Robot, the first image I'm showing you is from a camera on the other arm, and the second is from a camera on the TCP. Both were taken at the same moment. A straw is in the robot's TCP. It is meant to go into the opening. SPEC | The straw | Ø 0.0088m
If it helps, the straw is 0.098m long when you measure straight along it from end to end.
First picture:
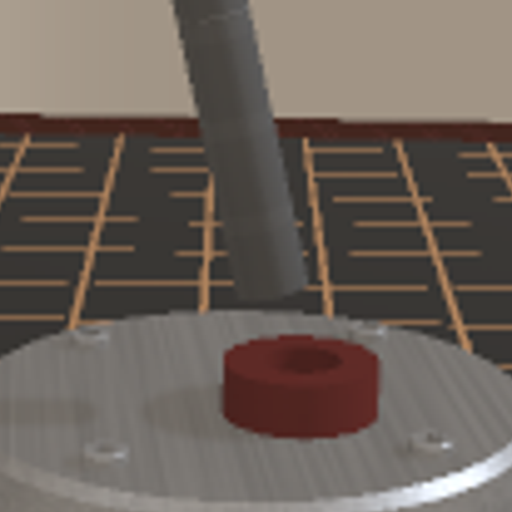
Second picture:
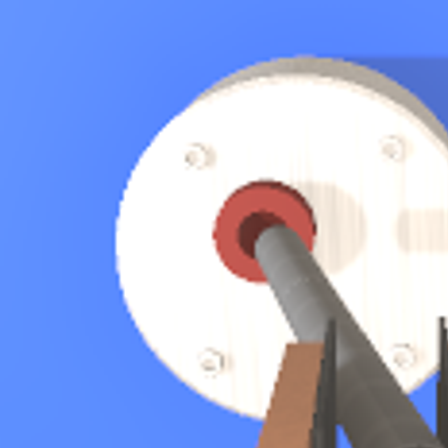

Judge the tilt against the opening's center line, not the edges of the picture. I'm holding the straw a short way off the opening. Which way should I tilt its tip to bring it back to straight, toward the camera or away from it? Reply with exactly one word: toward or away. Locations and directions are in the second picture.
toward

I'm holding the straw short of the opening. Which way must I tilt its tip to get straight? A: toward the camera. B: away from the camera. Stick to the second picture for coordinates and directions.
A

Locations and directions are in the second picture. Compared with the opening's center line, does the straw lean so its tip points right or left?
left
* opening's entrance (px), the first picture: [301, 359]
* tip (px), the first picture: [272, 287]
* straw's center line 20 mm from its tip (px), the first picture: [238, 130]
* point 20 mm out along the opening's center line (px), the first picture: [305, 200]
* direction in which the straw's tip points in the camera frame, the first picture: [0.20, 0.96, 0.19]
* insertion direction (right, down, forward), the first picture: [-0.02, 0.99, 0.16]
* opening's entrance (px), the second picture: [263, 236]
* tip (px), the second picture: [279, 249]
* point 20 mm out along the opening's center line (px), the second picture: [252, 265]
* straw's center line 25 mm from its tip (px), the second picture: [301, 288]
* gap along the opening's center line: 9 mm
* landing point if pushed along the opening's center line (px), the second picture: [283, 236]
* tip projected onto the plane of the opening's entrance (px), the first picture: [270, 360]
